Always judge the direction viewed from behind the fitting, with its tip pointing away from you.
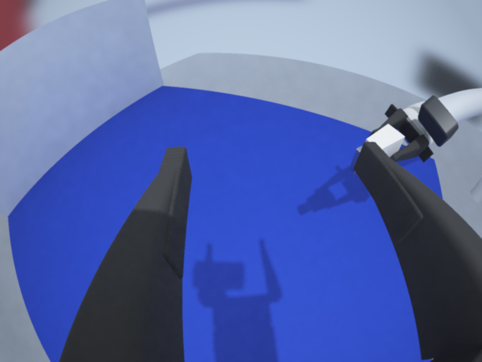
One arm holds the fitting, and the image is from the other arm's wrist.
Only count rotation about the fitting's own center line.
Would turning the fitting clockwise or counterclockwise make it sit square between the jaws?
counterclockwise
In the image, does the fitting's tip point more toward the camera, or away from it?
toward
